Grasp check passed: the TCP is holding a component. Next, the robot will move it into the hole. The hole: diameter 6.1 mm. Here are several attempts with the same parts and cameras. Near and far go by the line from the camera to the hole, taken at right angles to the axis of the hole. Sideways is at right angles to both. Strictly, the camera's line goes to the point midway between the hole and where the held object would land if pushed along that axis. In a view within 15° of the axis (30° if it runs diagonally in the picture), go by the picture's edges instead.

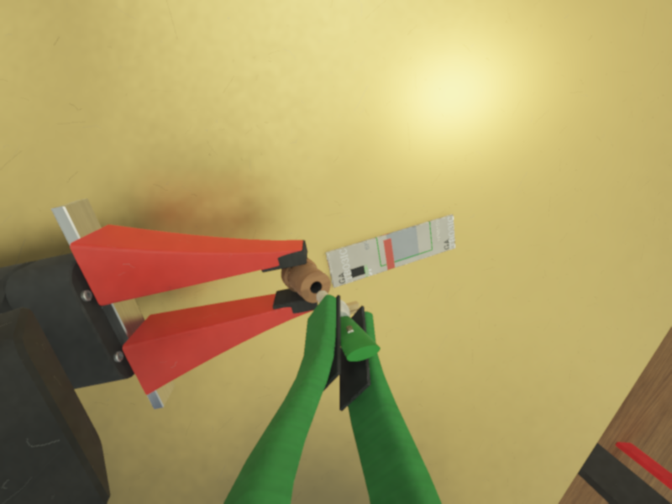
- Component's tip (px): [322, 296]
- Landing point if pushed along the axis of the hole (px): [314, 290]
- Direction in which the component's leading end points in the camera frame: [-0.25, -0.16, 0.96]

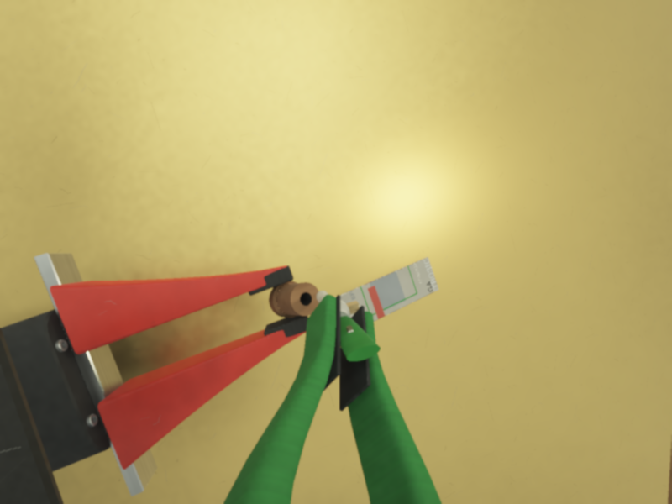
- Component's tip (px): [322, 296]
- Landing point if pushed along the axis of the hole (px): [313, 296]
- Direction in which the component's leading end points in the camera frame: [-0.25, -0.16, 0.96]

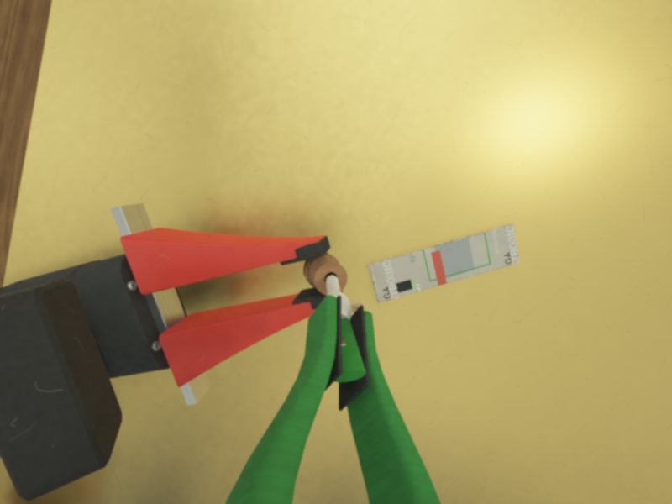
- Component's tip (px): [331, 280]
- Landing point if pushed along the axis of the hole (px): [330, 279]
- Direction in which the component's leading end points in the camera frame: [-0.10, -0.40, 0.91]

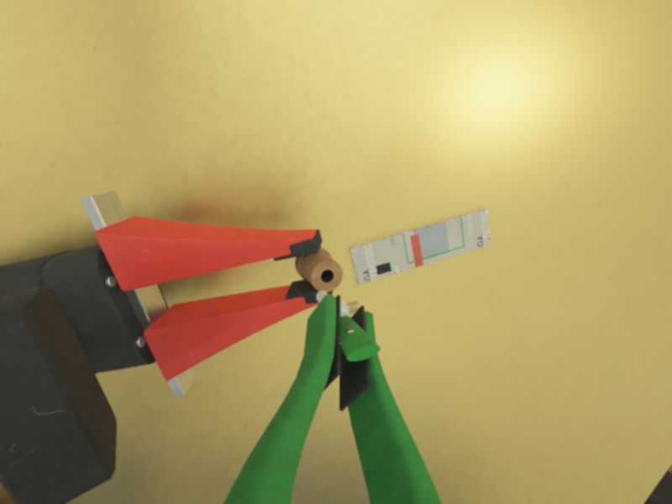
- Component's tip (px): [322, 296]
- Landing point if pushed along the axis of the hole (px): [319, 293]
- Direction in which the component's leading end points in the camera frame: [-0.25, -0.16, 0.96]

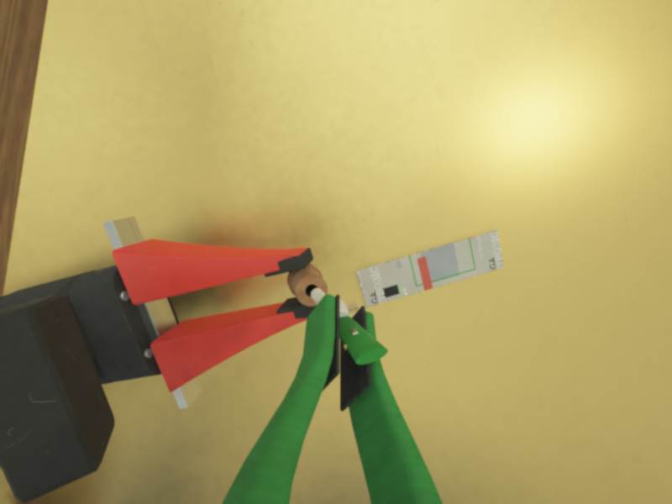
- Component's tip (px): [316, 293]
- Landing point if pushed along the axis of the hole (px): [312, 288]
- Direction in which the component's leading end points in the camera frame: [-0.33, -0.20, 0.92]

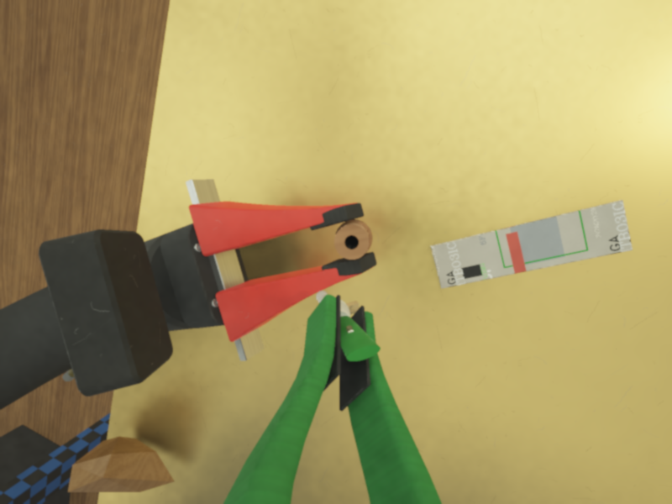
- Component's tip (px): [322, 296]
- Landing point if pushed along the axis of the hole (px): [322, 295]
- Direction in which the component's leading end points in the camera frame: [-0.25, -0.16, 0.96]

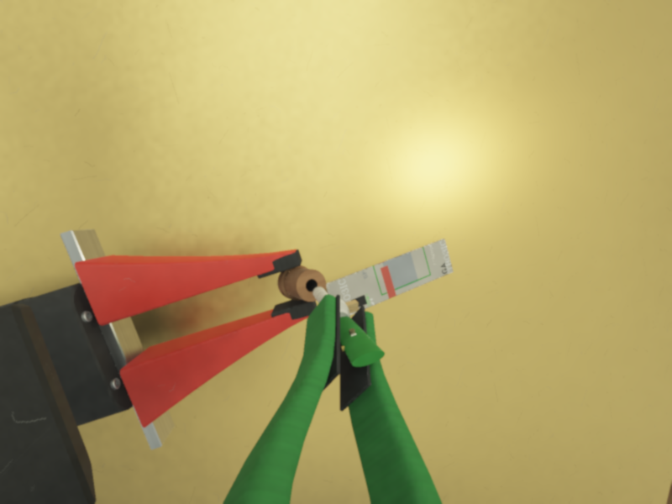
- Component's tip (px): [318, 292]
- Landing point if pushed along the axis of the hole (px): [309, 290]
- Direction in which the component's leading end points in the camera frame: [-0.30, -0.22, 0.93]

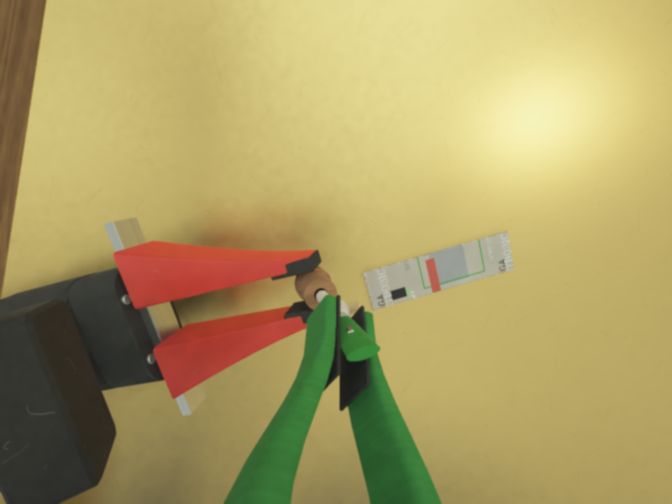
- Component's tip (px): [322, 296]
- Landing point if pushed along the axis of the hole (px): [320, 294]
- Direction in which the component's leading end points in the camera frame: [-0.25, -0.16, 0.96]
